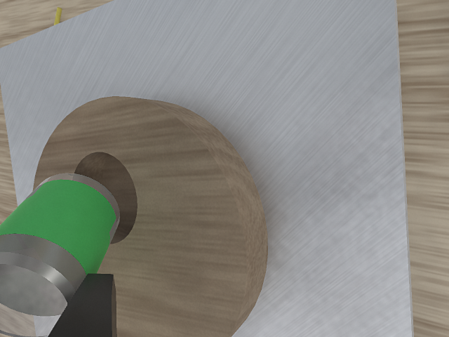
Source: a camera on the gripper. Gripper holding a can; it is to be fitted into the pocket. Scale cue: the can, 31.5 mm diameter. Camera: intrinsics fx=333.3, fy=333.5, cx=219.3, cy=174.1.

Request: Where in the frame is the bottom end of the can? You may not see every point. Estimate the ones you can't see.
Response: (79, 207)
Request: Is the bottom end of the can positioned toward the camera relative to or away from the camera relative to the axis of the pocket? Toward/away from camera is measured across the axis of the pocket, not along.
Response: Away
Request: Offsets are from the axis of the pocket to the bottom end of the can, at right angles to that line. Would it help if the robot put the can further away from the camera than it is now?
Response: No
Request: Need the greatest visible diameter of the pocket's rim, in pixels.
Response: 93 px
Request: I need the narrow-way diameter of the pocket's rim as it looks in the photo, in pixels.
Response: 64 px
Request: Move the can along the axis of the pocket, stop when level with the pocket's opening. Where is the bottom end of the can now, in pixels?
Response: (96, 203)
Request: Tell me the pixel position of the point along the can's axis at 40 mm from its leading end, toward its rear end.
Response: (23, 290)
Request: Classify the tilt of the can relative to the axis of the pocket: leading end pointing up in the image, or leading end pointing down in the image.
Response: Up
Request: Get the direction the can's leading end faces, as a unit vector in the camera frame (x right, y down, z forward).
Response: [0.00, -0.47, 0.88]
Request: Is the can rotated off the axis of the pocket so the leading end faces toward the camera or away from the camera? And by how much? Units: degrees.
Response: Away, 23°
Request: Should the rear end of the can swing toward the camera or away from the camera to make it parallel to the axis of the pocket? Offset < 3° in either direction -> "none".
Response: Away
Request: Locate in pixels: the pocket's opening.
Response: (102, 198)
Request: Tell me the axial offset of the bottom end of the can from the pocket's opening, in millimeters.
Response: 8 mm
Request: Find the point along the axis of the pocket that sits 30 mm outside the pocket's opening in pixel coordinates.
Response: (26, 215)
